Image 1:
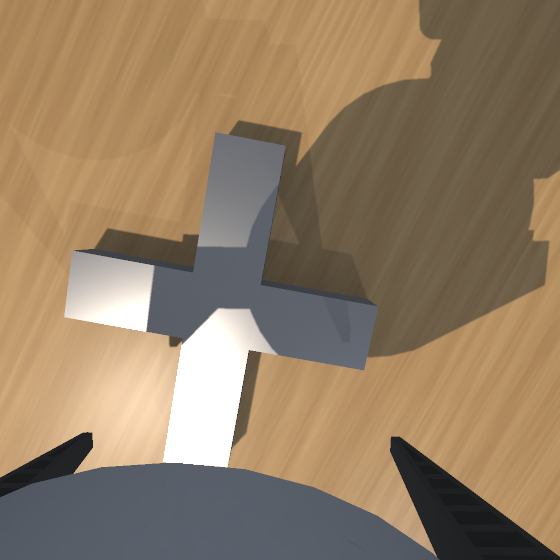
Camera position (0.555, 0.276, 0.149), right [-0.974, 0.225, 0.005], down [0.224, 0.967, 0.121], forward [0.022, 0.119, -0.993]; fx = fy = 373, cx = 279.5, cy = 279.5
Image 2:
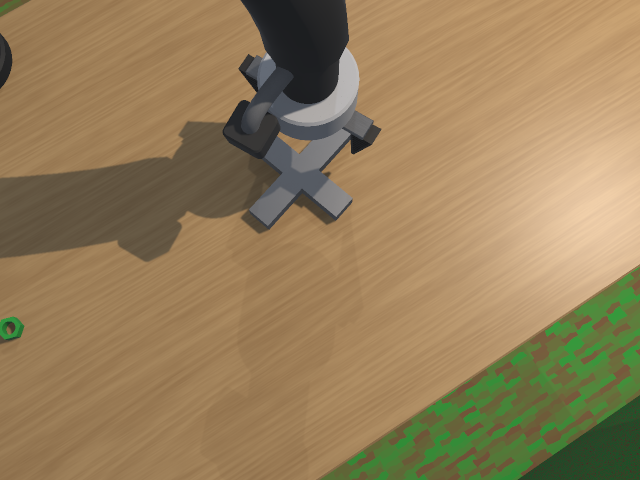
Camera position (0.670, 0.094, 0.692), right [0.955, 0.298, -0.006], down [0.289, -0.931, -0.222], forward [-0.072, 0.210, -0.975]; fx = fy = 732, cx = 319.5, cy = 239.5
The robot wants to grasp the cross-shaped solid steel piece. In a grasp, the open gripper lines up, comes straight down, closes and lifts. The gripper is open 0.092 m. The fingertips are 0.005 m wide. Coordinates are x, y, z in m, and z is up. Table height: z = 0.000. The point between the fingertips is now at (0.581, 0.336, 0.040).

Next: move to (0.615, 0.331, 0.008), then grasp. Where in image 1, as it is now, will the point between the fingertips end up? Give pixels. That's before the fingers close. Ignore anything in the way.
(161, 403)

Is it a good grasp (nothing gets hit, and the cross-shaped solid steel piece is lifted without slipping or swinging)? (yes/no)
no
